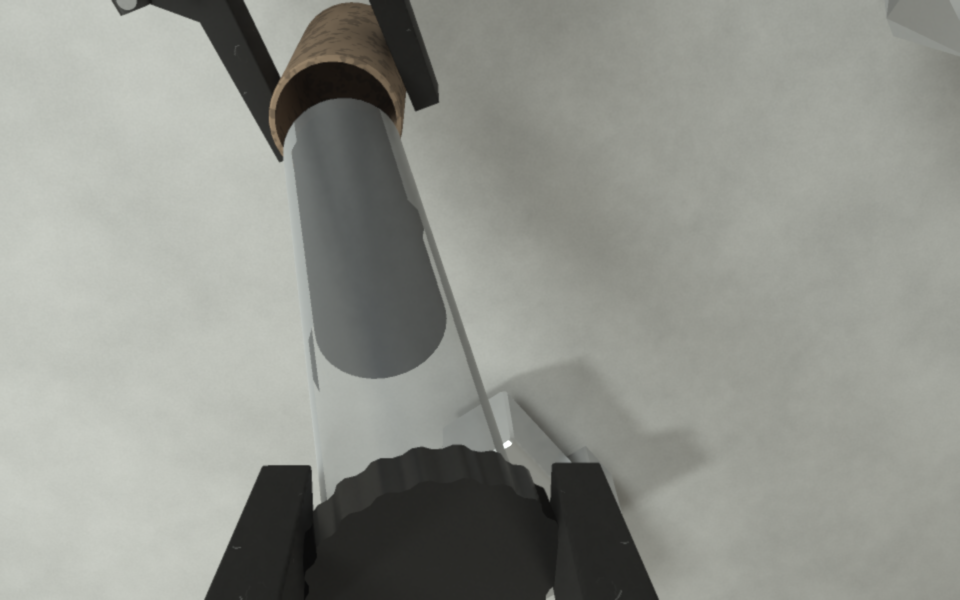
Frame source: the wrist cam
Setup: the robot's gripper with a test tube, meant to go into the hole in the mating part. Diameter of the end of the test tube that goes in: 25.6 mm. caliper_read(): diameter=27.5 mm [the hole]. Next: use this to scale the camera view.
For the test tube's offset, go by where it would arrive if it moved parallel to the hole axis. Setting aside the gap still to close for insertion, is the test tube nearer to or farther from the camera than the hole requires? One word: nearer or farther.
farther
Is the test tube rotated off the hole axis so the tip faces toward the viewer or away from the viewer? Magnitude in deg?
Toward, 3°
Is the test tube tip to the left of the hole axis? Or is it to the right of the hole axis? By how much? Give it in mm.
Right, 3.2 mm
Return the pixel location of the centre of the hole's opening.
(336, 121)
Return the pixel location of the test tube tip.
(343, 152)
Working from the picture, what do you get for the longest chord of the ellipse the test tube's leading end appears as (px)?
107 px
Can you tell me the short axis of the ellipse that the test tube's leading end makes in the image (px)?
96 px
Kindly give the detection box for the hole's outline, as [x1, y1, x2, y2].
[274, 61, 396, 179]
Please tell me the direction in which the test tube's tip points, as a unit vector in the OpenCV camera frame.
[-0.20, -0.54, 0.82]
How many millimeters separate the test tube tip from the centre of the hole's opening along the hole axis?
12.8 mm
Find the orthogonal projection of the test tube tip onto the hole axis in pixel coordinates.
(330, 139)
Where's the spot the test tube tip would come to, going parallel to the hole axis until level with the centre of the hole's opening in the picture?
(347, 133)
